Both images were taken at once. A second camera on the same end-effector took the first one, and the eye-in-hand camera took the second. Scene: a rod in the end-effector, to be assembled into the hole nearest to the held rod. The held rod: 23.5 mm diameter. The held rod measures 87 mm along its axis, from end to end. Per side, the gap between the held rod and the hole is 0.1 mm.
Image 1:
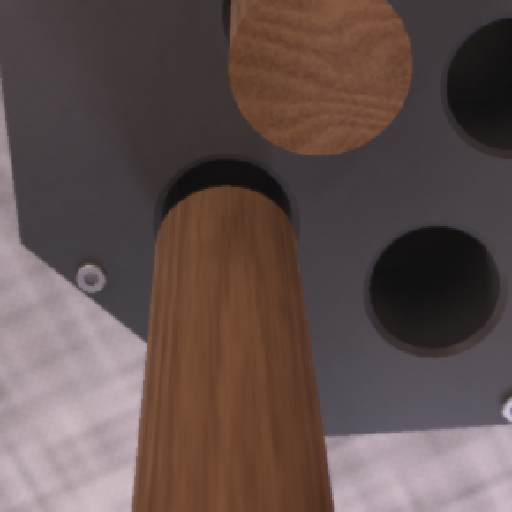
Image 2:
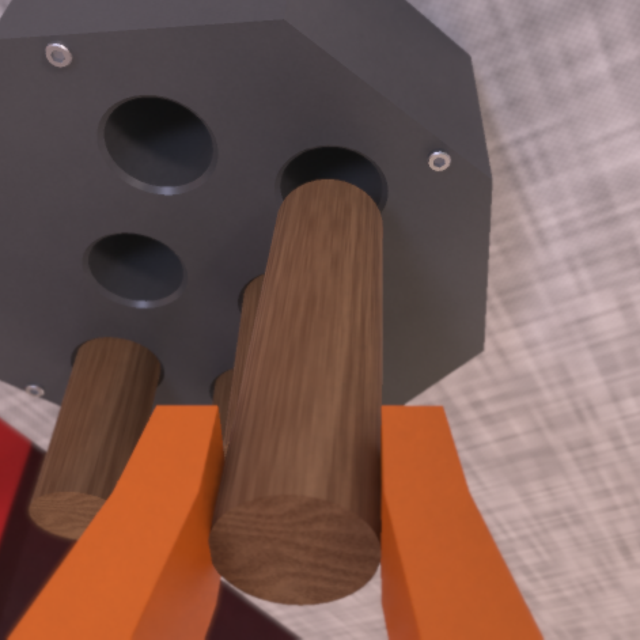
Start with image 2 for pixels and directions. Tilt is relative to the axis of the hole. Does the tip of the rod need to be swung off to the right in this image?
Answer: No.
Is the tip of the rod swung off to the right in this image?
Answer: Yes.
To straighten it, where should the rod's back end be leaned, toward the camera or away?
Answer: It should be leaned away from the camera.
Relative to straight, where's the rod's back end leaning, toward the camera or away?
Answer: It's leaning toward the camera.
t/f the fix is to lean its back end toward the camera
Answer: false
